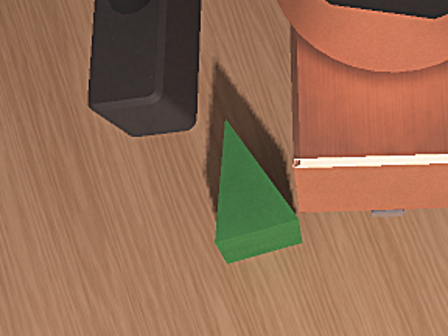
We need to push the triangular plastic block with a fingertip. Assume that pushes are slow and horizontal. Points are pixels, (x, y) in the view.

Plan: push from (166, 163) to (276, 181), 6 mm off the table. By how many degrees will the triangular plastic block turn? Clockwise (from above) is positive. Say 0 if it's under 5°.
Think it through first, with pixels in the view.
In the view, it goes mostly right.
The center of mass is at (250, 206). Projected to the push's height, it's at (254, 215).
The push's line passes above the center of mass.
Pushing right, above the center of mass, turns it clockwise.
Answer: 55
